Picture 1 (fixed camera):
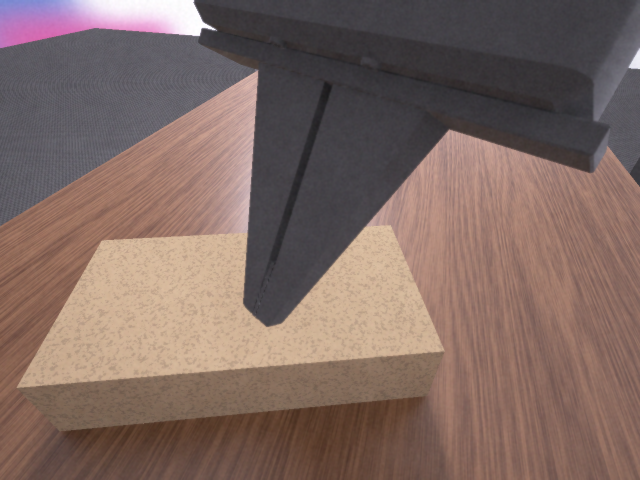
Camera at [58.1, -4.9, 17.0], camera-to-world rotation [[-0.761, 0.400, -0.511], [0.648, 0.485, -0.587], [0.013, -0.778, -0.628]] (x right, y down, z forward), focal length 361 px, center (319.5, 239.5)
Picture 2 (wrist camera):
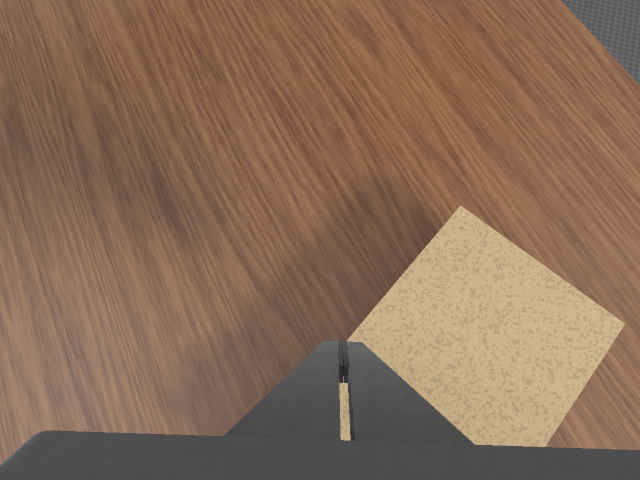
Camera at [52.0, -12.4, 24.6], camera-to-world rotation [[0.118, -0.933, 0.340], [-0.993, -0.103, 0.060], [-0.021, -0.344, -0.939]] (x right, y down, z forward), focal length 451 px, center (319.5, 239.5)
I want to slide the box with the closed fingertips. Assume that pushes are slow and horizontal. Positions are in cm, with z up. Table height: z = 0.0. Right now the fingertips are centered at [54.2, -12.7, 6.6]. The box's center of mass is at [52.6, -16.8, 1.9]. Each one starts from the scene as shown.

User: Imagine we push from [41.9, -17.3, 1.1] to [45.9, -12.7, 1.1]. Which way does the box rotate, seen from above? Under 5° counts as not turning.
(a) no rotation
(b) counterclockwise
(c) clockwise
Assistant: c

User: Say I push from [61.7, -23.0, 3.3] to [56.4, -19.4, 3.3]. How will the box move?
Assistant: It slides along with almost no turn.

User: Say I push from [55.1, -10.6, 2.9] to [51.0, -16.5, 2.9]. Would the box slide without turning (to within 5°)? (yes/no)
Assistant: no

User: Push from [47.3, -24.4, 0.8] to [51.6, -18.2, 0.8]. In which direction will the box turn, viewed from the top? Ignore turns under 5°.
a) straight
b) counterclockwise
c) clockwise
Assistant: a

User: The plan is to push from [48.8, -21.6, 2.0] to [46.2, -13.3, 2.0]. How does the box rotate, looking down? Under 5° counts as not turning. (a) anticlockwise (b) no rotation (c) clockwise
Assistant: c

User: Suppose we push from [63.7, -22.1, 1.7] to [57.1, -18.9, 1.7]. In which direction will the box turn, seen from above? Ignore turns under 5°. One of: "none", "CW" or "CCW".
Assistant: none
